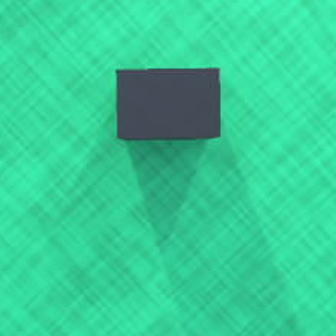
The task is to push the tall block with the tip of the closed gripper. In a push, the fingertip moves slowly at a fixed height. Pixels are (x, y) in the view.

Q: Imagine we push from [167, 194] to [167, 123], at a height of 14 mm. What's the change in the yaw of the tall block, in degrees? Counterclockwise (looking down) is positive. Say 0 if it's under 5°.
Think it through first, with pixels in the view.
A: In the view, it goes mostly up.
The center of mass is at [167, 108].
The push's line passes through the center of mass.
Pushing up, through the center of mass, slides it with almost no turn.
Answer: 0
